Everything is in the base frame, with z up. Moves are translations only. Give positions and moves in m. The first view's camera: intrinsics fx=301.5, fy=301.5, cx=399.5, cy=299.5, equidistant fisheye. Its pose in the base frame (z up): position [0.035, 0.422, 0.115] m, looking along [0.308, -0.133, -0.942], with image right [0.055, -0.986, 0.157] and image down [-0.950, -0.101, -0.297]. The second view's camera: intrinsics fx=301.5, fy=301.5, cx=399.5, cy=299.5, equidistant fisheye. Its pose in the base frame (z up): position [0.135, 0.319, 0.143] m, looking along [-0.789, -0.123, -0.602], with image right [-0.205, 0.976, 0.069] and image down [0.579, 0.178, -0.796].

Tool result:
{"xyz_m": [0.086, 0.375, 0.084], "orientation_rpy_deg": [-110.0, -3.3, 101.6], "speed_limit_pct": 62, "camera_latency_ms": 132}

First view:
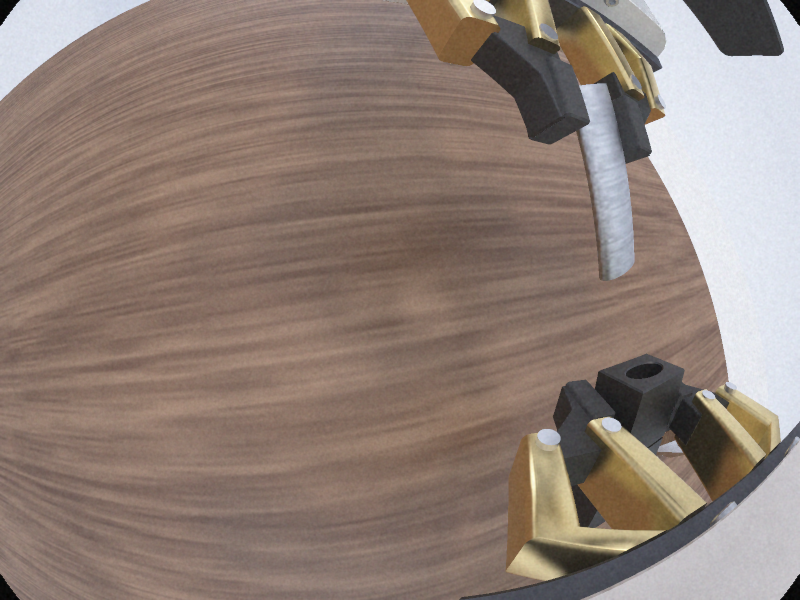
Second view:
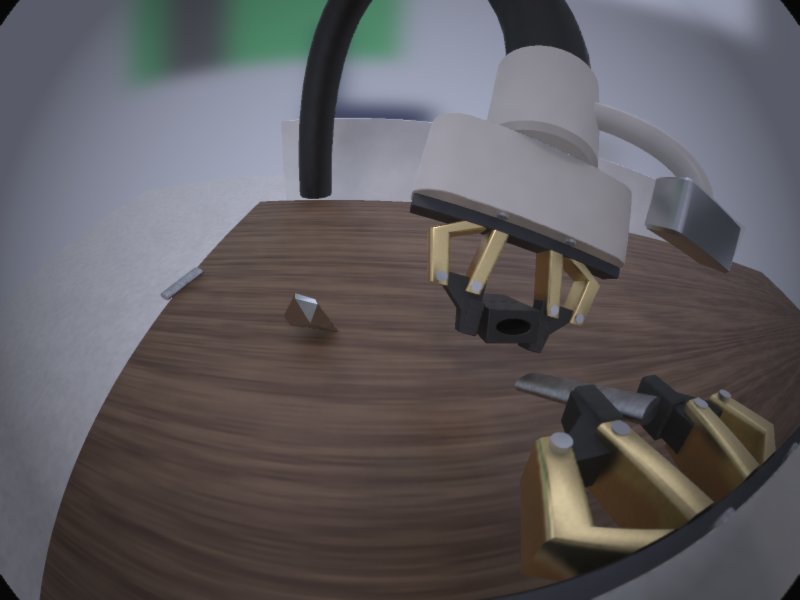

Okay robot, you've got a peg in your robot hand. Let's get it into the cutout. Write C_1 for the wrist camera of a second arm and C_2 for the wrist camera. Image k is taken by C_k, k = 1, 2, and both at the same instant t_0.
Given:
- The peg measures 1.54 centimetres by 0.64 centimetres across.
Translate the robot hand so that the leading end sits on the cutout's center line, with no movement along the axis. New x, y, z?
[0.079, 0.374, 0.096]
